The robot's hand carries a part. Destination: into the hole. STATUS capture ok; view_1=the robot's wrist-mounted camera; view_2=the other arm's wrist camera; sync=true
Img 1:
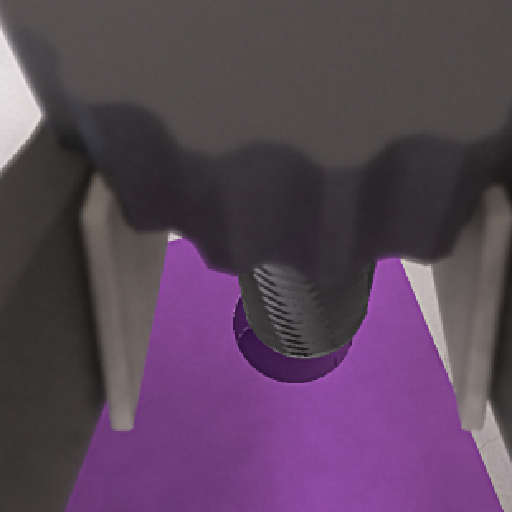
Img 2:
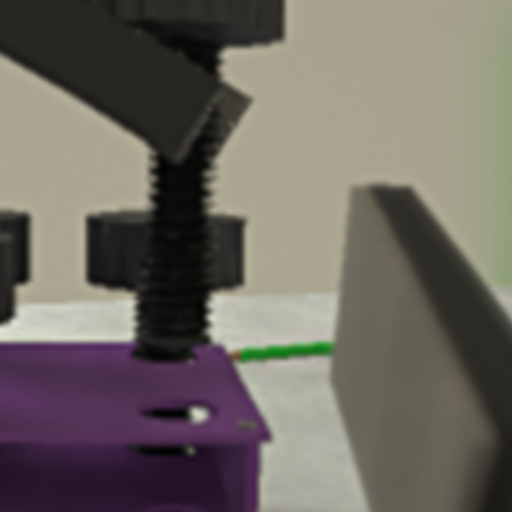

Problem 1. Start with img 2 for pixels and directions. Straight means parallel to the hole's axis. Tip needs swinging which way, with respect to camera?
Away from the camera.
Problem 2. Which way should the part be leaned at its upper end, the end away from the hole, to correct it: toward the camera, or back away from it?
Toward the camera
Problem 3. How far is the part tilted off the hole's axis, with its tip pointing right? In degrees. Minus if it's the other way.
-1
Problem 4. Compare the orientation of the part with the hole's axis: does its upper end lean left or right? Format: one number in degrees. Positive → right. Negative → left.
1
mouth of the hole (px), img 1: [294, 321]
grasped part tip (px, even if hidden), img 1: [305, 298]
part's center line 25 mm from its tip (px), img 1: [306, 238]
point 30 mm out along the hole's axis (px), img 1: [309, 260]
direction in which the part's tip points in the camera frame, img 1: [0.00, 0.49, 0.87]
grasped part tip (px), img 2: [173, 341]
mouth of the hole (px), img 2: [178, 410]
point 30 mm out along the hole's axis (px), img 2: [181, 290]
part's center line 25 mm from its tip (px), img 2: [178, 240]
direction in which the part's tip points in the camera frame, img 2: [-0.04, 0.99, 0.11]
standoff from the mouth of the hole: 17.3 mm
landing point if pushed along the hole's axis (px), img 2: [171, 409]
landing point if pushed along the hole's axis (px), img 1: [296, 330]
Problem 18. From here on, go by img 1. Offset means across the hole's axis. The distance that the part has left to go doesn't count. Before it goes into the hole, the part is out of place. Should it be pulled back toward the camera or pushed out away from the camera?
Pushed out
